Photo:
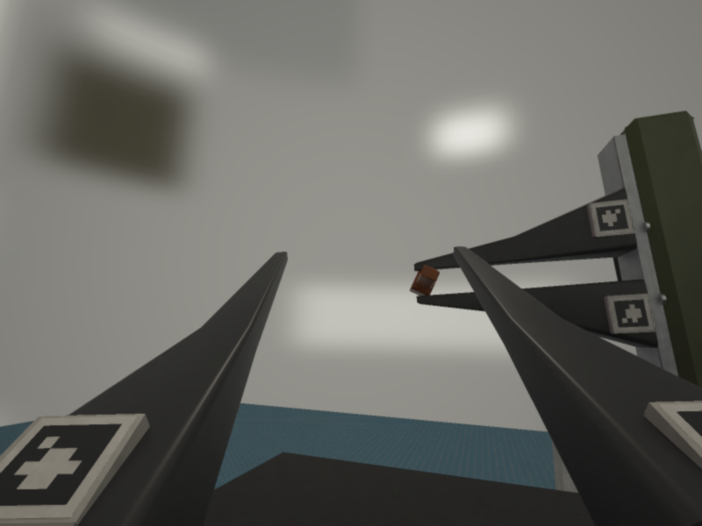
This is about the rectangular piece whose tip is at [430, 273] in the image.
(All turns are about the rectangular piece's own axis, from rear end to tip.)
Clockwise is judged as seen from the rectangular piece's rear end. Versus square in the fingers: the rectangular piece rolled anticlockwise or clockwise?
Anticlockwise
